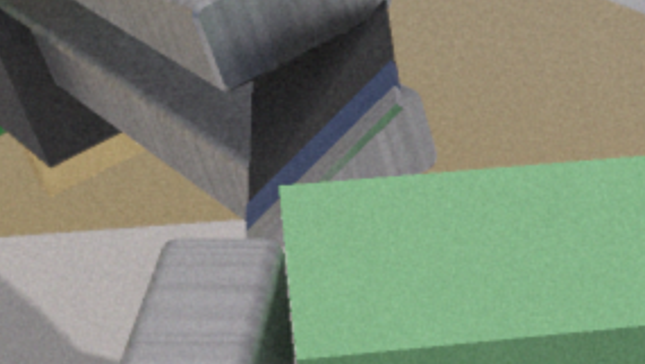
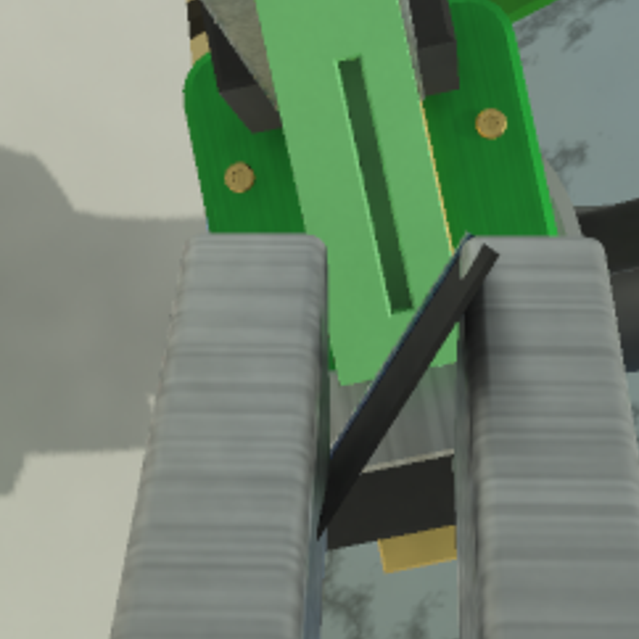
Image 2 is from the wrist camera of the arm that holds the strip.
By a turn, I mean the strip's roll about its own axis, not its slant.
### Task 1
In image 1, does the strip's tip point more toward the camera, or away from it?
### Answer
toward
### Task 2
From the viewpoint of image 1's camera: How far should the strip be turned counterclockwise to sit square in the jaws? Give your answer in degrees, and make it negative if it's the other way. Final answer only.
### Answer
-32
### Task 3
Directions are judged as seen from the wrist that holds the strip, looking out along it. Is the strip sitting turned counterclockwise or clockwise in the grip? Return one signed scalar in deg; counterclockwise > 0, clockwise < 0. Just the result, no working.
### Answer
-32
